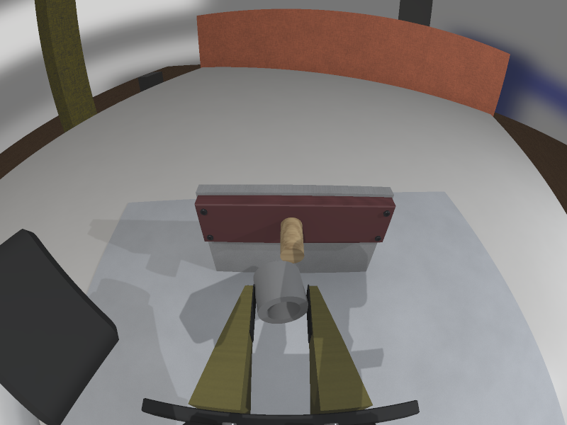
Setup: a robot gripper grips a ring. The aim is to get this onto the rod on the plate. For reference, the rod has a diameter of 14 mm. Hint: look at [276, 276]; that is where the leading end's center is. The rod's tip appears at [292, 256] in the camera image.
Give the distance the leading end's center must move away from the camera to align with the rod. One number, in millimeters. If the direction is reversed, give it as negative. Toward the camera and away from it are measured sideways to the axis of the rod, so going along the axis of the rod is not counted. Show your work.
Leading end at [276, 276], rod at [292, 256]
Gap along the axis ≈ 21.0 mm
Pushed straight on, it lands at [277, 245]
Its miss has a component of 11.1 px toward the camera
Scale that way ≈ 1.14 px/mm
Offset = 11.1 / 1.14 = 9.7 mm
So: 9.7
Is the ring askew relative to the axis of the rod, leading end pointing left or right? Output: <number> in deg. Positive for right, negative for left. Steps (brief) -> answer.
Leading end at [276, 276]
20 mm back along its center line: [283, 309]
If it were straight, that would be at [275, 311]
The difference has a component of 7.4 px right
At about 2.19 px/mm, that's 7.4 / 2.19 = 3.4 mm
Its rear end leans asin(3.4 / 20) = 10° that way, so its leading end points left
So: -10
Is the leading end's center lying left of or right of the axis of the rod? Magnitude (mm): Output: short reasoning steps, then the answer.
Leading end at [276, 276], rod at [292, 256]
Gap along the axis ≈ 21.0 mm
Pushed straight on, it lands at [277, 245]
Its miss has a component of 14.9 px left
Scale that way ≈ 1.76 px/mm
Offset = 14.9 / 1.76 = 8.5 mm
So: left, 8.5 mm
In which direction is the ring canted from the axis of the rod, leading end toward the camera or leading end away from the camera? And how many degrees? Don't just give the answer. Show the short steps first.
Leading end at [276, 276]
20 mm back along its center line: [283, 309]
If it were straight, that would be at [275, 311]
The difference has a component of 1.3 px toward the camera
At about 1.0 px/mm, that's 1.3 / 1.0 = 1.3 mm
Its rear end leans asin(1.3 / 20) = 4° that way, so its leading end points away from the camera
So: away, 4°
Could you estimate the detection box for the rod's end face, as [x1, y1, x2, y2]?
[280, 248, 304, 263]
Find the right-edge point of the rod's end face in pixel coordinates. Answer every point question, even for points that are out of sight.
[304, 256]
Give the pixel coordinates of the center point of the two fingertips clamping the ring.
[281, 291]
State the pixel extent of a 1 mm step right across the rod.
1.7
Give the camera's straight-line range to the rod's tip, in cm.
15.6 cm
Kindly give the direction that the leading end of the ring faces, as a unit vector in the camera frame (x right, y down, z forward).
[-0.17, -0.60, 0.78]
